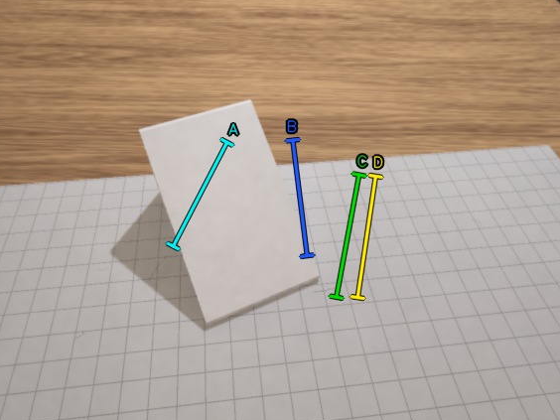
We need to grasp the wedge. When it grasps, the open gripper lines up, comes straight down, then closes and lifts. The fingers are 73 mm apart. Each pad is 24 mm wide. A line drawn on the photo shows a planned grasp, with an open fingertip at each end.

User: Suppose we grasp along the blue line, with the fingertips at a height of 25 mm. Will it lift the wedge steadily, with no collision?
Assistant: No.
